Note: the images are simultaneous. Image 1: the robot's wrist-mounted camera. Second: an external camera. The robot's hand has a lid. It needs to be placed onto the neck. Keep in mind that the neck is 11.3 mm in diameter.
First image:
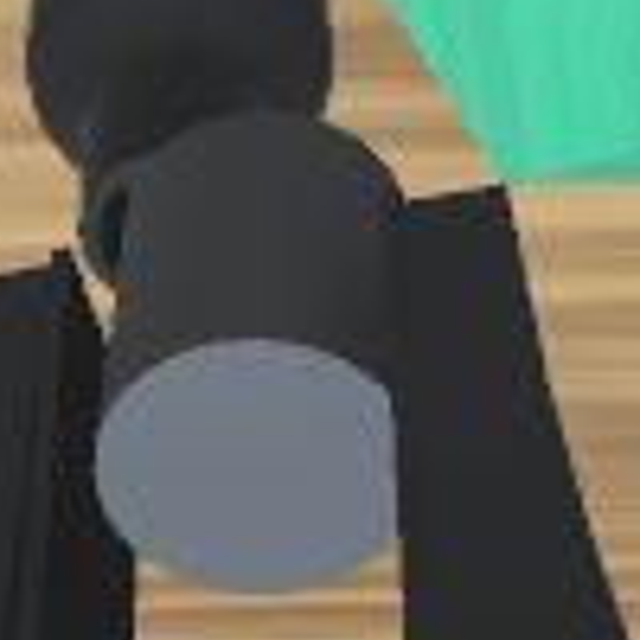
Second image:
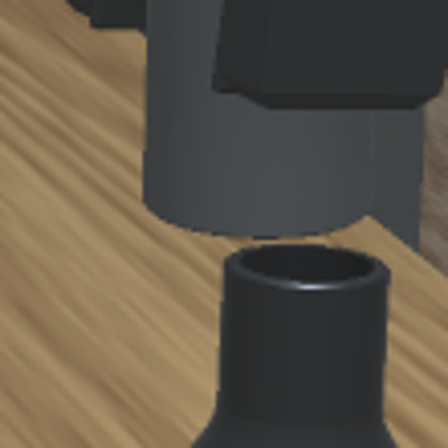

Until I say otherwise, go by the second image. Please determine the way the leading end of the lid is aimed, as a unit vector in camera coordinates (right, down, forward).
[-0.02, 0.97, 0.22]

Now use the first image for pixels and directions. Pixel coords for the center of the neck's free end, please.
(179, 234)

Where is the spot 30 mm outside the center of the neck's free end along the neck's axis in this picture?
(178, 608)

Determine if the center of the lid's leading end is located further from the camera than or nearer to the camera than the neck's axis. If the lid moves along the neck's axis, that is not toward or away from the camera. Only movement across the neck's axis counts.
Nearer

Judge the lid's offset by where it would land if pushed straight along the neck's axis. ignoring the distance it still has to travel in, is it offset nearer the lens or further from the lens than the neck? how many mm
nearer the lens, 2 mm

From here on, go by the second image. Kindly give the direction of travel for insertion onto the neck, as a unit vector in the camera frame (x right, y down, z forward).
[-0.04, 0.99, 0.16]

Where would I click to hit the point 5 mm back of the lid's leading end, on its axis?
(259, 134)

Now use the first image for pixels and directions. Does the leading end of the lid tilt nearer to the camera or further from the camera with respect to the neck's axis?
Further

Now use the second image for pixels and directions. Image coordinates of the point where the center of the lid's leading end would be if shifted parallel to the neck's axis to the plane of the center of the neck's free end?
(255, 246)

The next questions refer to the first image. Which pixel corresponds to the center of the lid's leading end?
(268, 231)

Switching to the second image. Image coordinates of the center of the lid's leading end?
(257, 205)

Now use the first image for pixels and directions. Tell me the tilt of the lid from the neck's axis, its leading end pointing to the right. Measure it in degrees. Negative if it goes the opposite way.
3

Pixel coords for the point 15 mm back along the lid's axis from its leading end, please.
(260, 397)

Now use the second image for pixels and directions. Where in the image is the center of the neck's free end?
(306, 263)

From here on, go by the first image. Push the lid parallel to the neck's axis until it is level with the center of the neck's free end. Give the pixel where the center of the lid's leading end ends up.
(267, 201)
